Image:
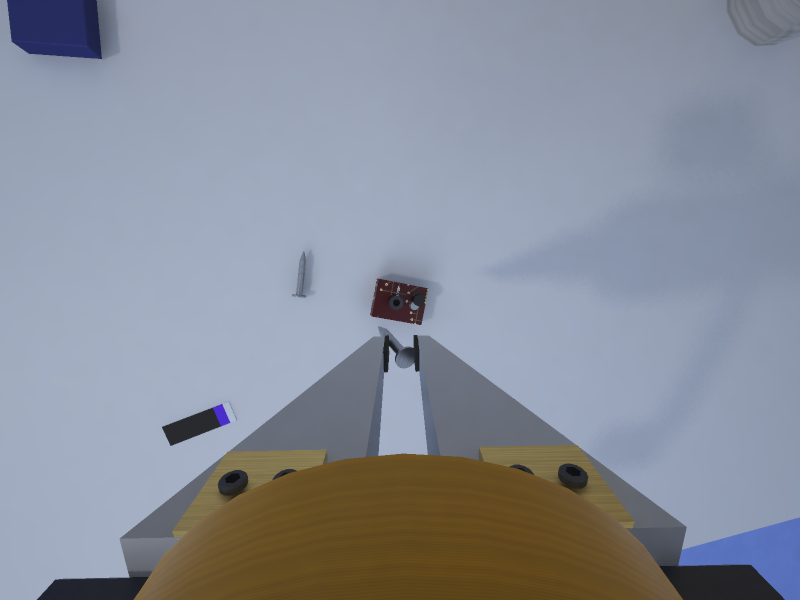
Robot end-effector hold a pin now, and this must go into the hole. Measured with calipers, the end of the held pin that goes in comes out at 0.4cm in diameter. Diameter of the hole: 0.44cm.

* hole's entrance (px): x=396, y=302
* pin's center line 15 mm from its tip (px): x=392, y=342
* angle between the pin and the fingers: 26°
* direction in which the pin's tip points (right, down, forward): [-0.42, -0.36, 0.83]
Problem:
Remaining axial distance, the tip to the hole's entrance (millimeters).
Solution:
Can't tell exactly from nearly end-on: roughly 53 to 77 mm. A look from the side would settle it.
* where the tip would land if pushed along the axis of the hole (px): x=367, y=311
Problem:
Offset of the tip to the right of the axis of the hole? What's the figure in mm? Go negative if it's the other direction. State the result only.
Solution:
-17.8
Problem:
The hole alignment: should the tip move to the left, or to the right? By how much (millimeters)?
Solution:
17.8 mm right
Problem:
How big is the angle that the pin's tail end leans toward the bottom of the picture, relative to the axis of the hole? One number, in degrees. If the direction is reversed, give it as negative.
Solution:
16
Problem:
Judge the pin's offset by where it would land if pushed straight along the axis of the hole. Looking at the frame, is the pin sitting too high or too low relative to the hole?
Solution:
Too low
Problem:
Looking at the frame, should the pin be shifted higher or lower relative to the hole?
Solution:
Higher
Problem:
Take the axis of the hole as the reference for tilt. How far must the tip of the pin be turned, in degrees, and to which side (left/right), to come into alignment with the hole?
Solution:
15 degrees, right
